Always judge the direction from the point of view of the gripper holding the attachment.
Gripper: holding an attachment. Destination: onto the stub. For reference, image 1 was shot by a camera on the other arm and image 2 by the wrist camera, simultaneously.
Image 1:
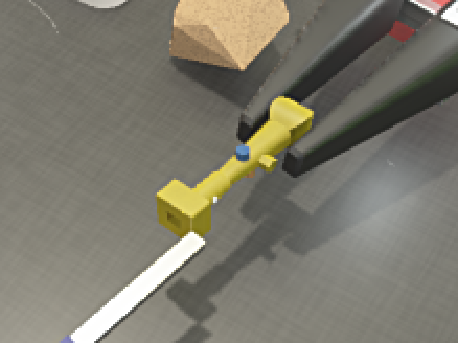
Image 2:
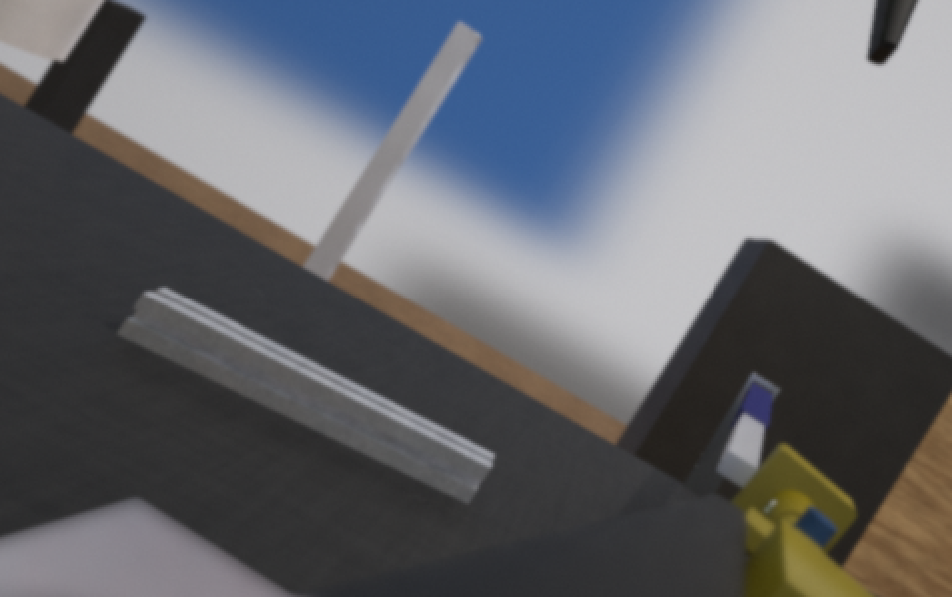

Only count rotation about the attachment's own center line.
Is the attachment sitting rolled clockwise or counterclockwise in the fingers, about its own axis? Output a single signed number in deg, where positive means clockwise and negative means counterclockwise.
8

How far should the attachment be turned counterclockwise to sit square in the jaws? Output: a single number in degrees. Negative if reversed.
8
